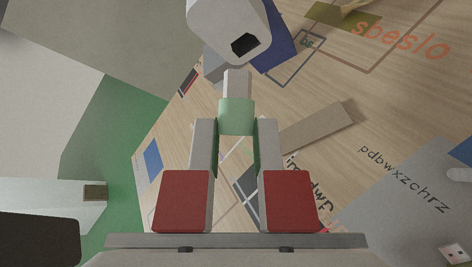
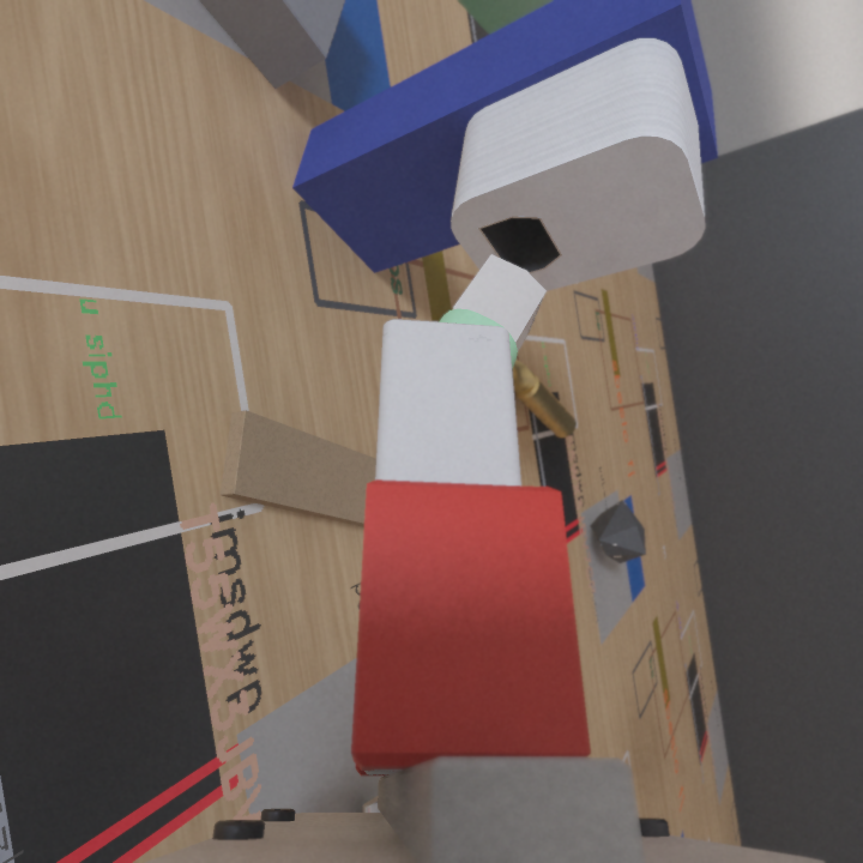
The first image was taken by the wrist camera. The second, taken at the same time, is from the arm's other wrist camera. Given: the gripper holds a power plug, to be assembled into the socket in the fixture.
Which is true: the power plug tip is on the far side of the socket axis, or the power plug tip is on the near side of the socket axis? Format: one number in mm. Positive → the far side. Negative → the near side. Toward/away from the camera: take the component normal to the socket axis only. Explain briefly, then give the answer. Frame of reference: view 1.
View 1: tip at (238, 73), socket at (244, 45)
View 2: tip at (510, 298), socket at (523, 245)
Let g be the gap along the axis, d the offset away from view 1's camera, and s the offset to the right in view 1
s ≈ -6.3 mm
In view 1 it looks 14.6 mm out along the axis: 0.66 g + 0.75 d + 0.03 s = 14.6
In view 2 it looks -1.6 mm across the axis (right is positive): -1.0 d - 0.03 s = -1.6
Solving: g = 20.4 mm, d = 1.8 mm
Final answer: 1.8
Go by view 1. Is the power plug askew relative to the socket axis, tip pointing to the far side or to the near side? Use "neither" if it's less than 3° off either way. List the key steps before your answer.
If it were straight, the power plug would be seen about 49° from end-on
It's seen about 69° from end-on
Its rear end leans 69 - 49 = 20° to the far side, so its tip points to the near side
Final answer: near side
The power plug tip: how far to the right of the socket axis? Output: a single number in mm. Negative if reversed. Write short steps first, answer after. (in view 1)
Tip at (238, 73), socket at (244, 45)
Gap along the axis ≈ 20.3 mm
Pushed straight in, it lands at (235, 48)
Its miss has a component of 9.6 px left
Scale that way ≈ 1.53 px/mm
Offset = 9.6 / 1.53 = 6.3 mm
Final answer: -6.3
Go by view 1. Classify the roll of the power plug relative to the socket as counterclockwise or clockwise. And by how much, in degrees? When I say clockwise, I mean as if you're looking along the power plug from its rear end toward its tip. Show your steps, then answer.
Across its tip, its midline runs from (224, 72) to (252, 73)
Matched to the socket, that would run from (227, 75) to (249, 70)
So it's rolled about 38° clockwise
Final answer: clockwise, 38°
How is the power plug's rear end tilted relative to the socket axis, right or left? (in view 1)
left
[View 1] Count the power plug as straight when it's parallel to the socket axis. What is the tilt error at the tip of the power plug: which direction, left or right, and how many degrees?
Right, 10°
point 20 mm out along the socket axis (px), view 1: (247, 68)
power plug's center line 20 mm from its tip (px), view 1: (236, 105)
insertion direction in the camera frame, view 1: [-0.09, -0.92, 0.38]
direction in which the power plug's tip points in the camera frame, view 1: [0.04, -1.00, 0.04]
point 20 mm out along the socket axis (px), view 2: (516, 316)
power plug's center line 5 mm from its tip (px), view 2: (500, 313)
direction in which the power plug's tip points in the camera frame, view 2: [0.46, -0.72, 0.52]
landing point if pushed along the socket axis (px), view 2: (517, 225)
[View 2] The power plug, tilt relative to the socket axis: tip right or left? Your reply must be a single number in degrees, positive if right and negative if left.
19
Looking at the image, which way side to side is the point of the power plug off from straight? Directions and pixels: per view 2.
Right
